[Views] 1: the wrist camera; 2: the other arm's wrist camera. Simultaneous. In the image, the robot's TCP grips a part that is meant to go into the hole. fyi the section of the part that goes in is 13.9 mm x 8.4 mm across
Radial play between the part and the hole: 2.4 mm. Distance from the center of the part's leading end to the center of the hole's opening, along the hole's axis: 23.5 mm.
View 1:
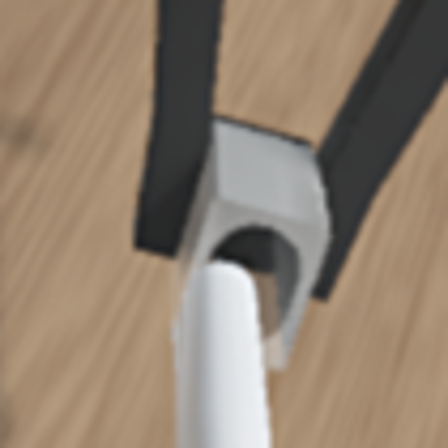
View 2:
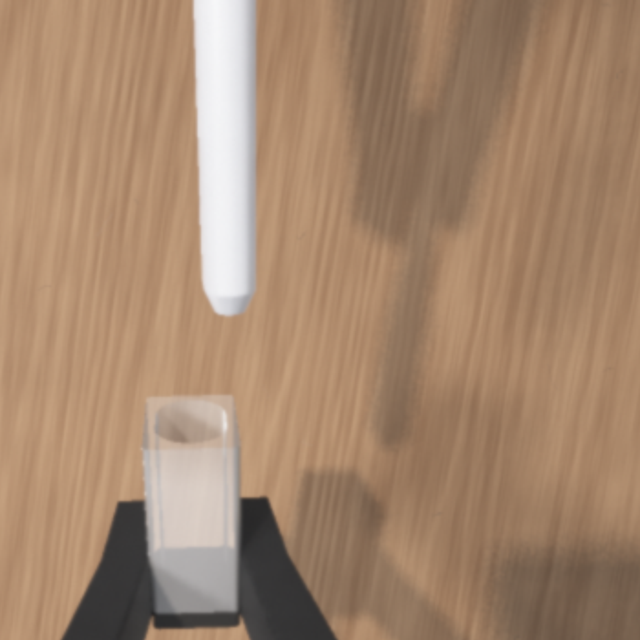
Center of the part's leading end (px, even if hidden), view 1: (214,301)
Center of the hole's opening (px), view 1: (248,285)
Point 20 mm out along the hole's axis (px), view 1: (252,343)
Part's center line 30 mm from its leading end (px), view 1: (219,403)
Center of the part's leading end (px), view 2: (229,307)
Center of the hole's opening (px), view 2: (190,420)
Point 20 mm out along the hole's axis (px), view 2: (187,317)
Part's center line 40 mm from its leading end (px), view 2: (225,41)
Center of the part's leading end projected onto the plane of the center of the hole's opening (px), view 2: (229,432)
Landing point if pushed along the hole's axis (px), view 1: (212,237)
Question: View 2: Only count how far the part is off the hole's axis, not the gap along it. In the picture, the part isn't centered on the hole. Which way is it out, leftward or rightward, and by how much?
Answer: Rightward, 7 mm
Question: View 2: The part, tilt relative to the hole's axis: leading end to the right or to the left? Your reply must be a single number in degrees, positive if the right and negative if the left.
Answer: 0.6
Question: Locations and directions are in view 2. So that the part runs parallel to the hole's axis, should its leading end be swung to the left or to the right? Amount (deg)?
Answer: Left, 0.6°
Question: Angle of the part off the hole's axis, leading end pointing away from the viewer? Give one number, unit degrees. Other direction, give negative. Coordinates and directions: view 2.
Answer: 0.0
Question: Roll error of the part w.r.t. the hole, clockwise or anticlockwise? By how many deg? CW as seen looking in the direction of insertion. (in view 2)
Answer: Anticlockwise, 1.9°
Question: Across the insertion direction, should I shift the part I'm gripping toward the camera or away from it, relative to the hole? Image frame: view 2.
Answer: I should shift it away from the camera.
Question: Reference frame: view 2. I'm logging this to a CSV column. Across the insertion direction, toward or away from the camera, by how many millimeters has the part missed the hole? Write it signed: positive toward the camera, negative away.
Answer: 5
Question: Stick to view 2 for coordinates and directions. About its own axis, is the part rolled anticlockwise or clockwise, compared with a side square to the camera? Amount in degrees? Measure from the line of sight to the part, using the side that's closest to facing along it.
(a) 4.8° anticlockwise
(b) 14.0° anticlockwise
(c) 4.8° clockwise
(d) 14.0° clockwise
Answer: a
